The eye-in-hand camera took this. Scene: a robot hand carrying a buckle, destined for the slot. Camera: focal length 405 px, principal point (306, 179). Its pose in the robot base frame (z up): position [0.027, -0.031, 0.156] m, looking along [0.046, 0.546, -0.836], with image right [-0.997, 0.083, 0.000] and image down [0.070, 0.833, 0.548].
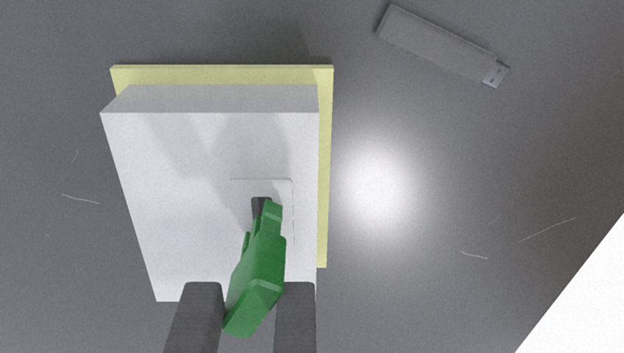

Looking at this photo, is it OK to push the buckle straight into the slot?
No. Roll the buckle 28.6° counterclockwise, as seen from its back end. Then push it straight in.
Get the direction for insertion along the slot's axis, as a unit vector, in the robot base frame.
[0.00, 0.00, -1.00]
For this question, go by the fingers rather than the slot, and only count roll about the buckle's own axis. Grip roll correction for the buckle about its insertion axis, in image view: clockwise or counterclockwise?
counterclockwise
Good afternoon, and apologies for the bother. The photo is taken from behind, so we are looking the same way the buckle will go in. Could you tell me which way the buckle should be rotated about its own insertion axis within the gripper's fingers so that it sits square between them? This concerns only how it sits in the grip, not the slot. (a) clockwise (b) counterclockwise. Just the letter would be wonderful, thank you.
b
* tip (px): (263, 220)
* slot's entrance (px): (263, 221)
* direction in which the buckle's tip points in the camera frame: [0.00, -0.55, 0.84]
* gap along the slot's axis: 0.1 mm
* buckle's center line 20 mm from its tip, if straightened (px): (257, 264)
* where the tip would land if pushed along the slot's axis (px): (263, 220)
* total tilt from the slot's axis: 0.0°
